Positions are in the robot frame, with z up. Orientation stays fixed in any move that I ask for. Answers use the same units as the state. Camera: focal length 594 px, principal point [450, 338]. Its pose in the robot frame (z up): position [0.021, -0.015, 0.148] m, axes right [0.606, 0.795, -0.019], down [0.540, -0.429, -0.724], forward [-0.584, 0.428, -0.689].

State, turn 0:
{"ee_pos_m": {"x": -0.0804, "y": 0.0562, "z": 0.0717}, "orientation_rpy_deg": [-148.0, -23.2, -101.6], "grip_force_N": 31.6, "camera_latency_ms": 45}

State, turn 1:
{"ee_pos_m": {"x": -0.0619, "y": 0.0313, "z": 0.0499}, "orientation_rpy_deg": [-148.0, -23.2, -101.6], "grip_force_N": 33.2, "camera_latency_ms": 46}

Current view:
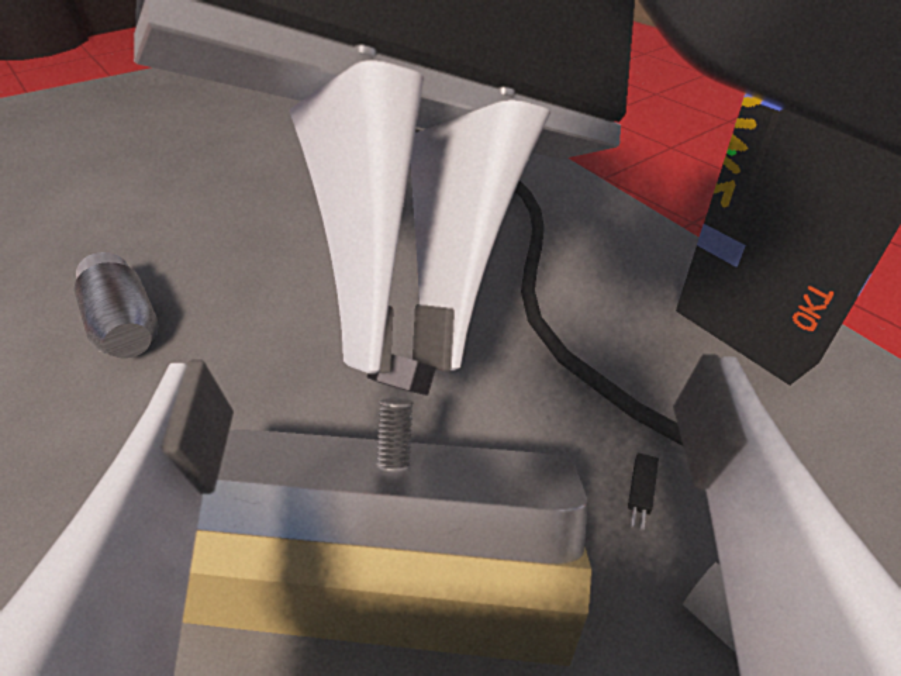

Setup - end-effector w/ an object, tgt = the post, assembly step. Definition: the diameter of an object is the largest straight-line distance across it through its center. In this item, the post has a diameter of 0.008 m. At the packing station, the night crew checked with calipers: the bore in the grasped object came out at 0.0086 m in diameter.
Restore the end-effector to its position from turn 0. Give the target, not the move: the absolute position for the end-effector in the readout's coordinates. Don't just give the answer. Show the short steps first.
Now at {"x": -0.0619, "y": 0.0313, "z": 0.0499}
Move by {"x": -0.0185, "y": 0.0249, "z": 0.0218}
x: -0.0619 - 0.0185 = -0.0804
y: 0.0313 + 0.0249 = 0.0562
z: 0.0499 + 0.0218 = 0.0717
Final answer: {"x": -0.0804, "y": 0.0562, "z": 0.0717}

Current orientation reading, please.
[-148.0, -23.2, -101.6]
